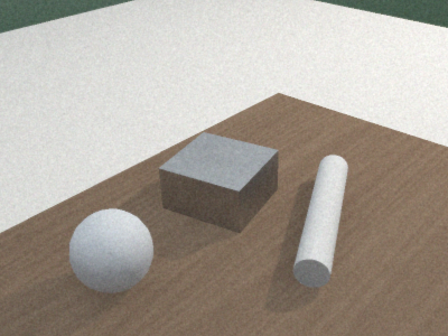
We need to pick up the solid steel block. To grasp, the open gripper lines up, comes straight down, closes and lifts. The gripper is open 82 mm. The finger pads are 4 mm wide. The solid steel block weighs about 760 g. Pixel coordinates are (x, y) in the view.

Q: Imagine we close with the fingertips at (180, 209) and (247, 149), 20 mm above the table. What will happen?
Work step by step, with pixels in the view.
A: Way in: clear.
The fingers overlap it by 11 mm from their tips.
Width at the pads: 54 mm
Once gripped, the pads press on it head-on.
Weight: about 760 g
Center of mass: (220, 179), 1 mm horizontally from the middle of where it's gripped
The pads can hold that.
Answer: It's held firmly, and lifts cleanly.
